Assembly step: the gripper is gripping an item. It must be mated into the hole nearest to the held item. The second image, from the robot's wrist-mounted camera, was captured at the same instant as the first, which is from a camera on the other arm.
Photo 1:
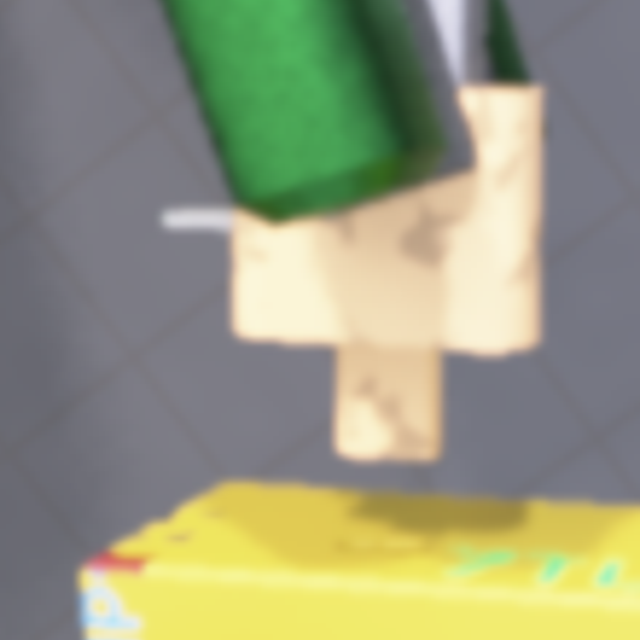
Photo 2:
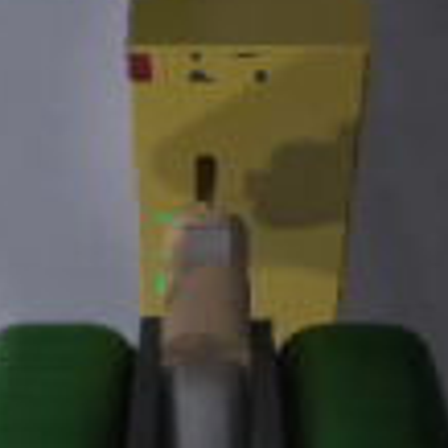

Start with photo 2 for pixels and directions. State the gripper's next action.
It's lined up and straight, so guide it straight in.
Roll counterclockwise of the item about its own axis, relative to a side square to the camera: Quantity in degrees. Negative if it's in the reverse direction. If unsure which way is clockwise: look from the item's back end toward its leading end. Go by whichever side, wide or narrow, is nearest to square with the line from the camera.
0
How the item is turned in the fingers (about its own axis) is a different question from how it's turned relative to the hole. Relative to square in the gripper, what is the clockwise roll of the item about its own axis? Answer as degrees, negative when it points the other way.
0
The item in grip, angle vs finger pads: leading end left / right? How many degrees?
0°
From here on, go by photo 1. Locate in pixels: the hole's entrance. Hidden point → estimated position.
(389, 548)
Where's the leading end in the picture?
(388, 455)
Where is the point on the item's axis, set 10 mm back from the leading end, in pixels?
(387, 277)
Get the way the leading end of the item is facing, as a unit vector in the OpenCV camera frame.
[-0.04, 0.95, 0.31]
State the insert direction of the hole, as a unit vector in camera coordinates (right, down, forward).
[-0.03, 0.95, 0.31]
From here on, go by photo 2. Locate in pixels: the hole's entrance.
(206, 181)
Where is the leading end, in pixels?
(206, 221)
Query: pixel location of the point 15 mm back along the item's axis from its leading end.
(206, 348)
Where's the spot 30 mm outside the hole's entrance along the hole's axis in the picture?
(205, 439)
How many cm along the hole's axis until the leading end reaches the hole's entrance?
0.55 cm
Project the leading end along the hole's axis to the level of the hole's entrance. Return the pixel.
(206, 181)
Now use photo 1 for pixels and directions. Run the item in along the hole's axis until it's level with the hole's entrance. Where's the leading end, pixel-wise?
(390, 548)
